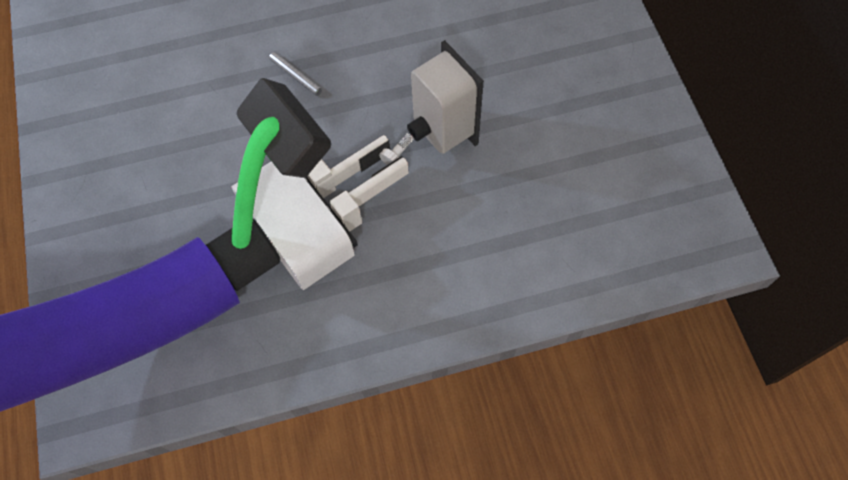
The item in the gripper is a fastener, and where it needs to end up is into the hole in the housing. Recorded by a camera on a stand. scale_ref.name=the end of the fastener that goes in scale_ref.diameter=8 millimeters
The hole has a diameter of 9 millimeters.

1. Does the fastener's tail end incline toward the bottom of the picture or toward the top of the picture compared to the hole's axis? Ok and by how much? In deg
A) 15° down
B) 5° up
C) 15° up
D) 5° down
A
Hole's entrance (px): (412, 132)
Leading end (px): (409, 136)
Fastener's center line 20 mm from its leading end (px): (395, 153)
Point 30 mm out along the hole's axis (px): (384, 151)
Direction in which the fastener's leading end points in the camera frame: [0.61, -0.75, 0.26]
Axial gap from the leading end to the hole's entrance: 3.0 mm
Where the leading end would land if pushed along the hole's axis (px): (412, 134)
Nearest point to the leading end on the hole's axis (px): (409, 134)
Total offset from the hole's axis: 2.8 mm
